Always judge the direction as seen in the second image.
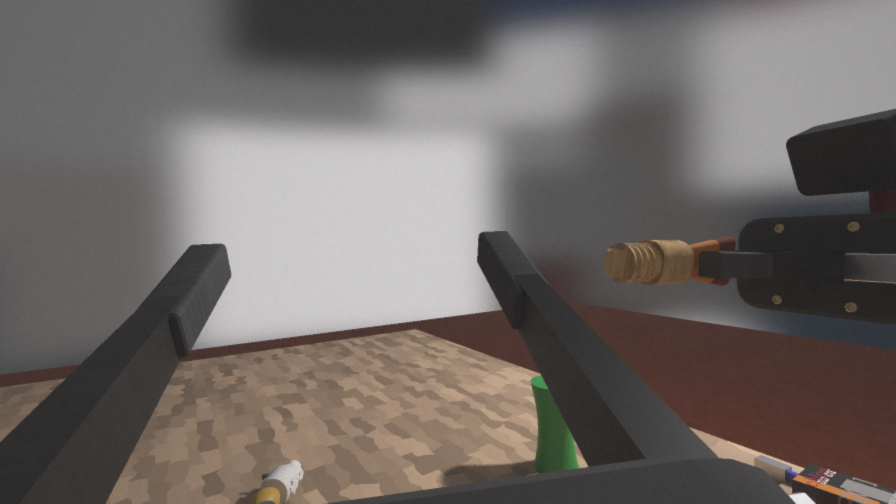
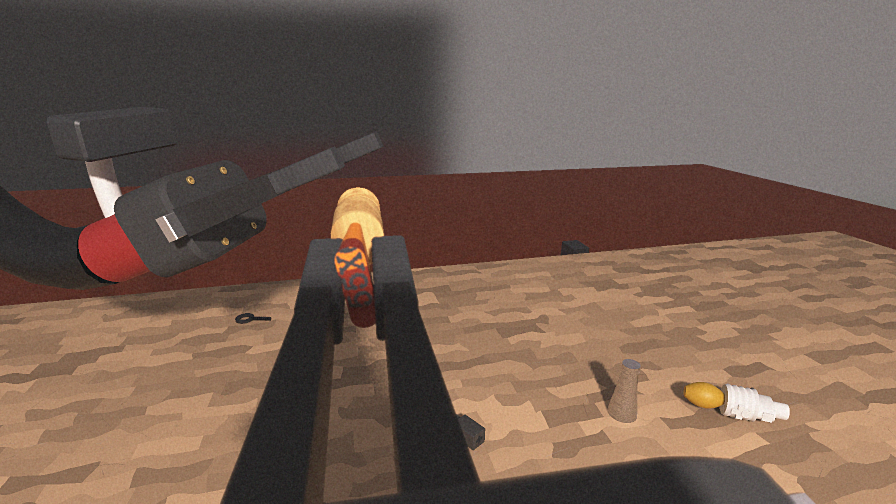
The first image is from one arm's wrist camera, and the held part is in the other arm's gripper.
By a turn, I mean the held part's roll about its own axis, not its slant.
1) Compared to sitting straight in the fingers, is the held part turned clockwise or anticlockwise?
Anticlockwise
